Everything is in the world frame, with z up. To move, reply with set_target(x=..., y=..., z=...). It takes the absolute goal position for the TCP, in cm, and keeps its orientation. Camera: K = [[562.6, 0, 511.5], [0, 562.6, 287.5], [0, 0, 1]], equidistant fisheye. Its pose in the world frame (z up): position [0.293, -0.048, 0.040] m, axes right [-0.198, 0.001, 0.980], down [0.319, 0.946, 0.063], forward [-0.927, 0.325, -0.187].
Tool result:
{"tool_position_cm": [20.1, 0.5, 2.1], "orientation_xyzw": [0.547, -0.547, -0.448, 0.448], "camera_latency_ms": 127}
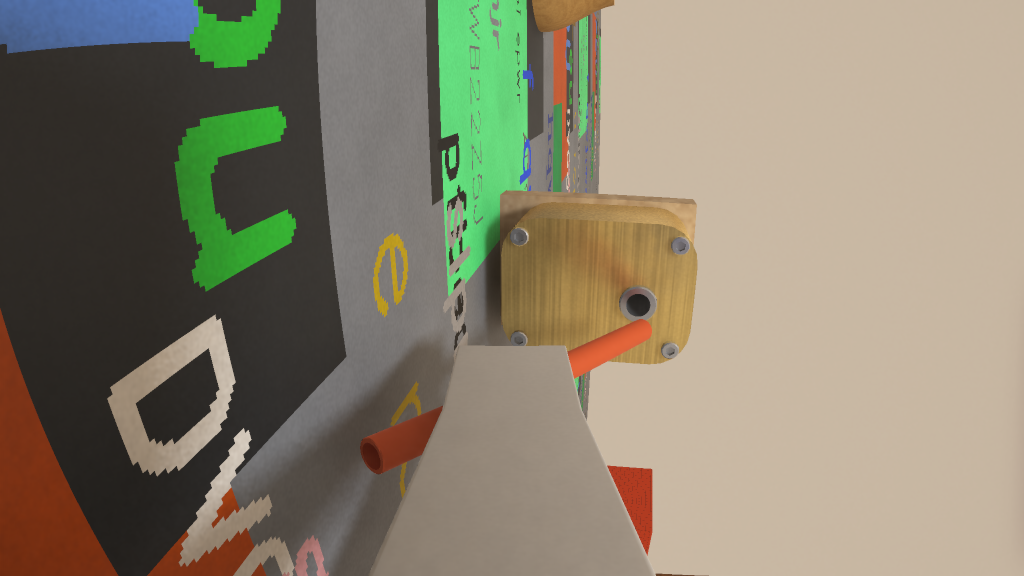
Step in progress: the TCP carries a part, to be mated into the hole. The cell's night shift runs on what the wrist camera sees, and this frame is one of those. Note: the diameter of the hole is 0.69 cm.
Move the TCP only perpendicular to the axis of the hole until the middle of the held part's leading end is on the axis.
set_target(x=20.1, y=0.2, z=2.0)
